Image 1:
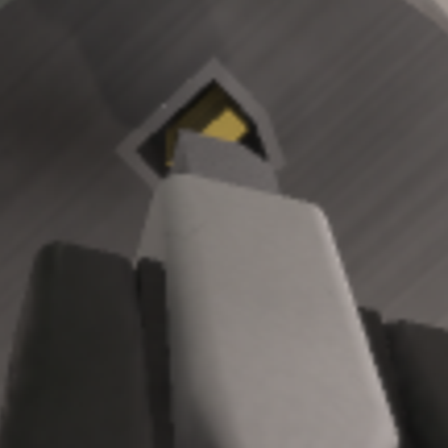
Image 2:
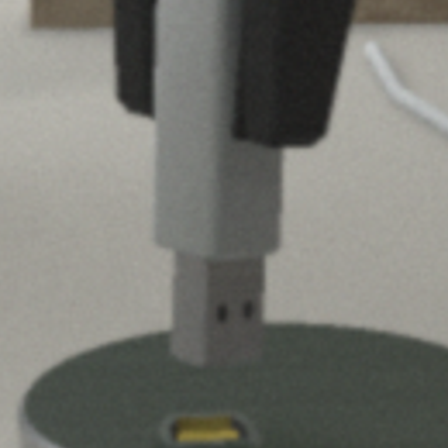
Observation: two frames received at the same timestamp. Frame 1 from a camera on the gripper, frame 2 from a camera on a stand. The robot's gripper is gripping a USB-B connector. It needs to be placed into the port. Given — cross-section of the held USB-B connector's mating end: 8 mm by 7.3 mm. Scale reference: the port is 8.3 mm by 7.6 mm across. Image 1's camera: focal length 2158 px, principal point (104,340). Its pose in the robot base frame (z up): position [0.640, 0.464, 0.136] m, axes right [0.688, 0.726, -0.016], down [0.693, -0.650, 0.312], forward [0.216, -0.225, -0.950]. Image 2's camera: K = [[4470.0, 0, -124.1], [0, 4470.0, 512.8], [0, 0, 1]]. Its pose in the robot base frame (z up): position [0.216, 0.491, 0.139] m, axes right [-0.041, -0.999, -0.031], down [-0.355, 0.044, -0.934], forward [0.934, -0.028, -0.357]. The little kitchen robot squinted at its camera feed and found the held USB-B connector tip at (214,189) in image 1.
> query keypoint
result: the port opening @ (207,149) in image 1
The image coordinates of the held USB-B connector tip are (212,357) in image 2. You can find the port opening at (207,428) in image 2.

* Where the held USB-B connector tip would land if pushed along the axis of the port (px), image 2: (212,425)
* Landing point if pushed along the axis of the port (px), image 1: (211,164)
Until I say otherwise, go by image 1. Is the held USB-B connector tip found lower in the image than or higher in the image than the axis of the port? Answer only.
Lower
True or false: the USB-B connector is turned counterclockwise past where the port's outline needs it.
True
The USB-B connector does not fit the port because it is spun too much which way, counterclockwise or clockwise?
counterclockwise
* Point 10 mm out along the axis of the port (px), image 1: (211,180)
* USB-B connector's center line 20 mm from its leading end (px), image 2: (217,175)
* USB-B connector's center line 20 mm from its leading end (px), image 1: (237,298)
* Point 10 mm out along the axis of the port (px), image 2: (207,341)
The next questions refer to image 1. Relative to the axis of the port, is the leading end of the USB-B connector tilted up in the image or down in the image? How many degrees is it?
6.7° up
